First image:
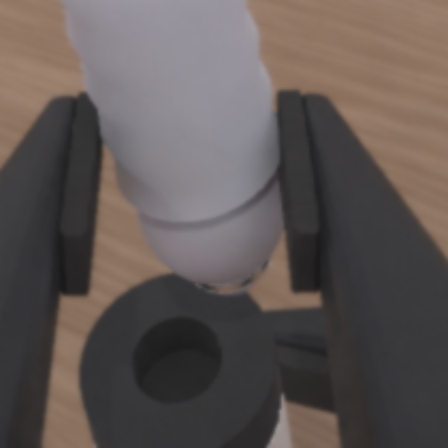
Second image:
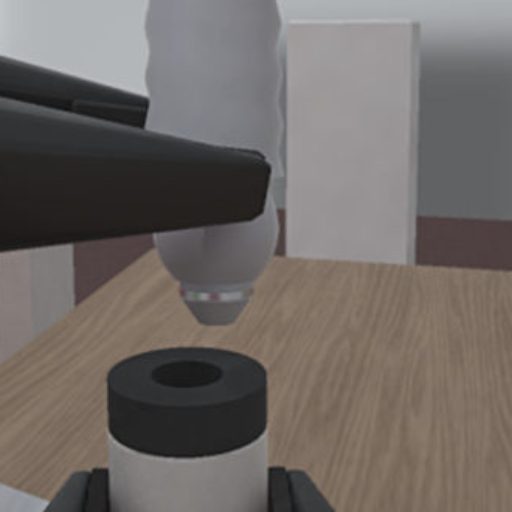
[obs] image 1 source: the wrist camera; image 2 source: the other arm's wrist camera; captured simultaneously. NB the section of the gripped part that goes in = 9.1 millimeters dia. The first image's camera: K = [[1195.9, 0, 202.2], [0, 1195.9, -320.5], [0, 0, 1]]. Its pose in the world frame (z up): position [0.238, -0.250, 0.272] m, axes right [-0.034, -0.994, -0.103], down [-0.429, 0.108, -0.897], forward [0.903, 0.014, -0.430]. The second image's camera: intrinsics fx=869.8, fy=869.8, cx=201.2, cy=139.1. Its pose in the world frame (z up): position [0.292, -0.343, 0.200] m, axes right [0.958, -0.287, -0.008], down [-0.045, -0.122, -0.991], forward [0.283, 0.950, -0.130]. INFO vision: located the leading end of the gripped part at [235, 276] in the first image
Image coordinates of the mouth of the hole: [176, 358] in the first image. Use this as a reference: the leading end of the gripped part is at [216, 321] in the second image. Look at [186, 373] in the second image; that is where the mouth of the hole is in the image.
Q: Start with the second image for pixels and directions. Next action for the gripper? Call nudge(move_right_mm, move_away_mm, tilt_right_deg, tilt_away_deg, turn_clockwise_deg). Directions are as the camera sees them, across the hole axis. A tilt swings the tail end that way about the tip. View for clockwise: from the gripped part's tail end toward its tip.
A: nudge(-3.9, 6.6, 0, -5, 0)
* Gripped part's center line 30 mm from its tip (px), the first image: [170, 53]
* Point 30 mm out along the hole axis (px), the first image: [131, 151]
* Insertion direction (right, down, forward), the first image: [0.13, 0.89, 0.43]
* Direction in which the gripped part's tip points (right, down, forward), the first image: [0.21, 0.89, 0.40]
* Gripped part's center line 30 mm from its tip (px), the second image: [213, 76]
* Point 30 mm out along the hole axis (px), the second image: [183, 145]
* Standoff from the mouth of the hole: 9 mm
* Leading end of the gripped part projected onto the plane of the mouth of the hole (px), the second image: [217, 393]
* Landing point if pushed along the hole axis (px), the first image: [245, 334]
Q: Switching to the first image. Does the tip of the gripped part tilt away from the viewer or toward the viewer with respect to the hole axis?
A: Toward
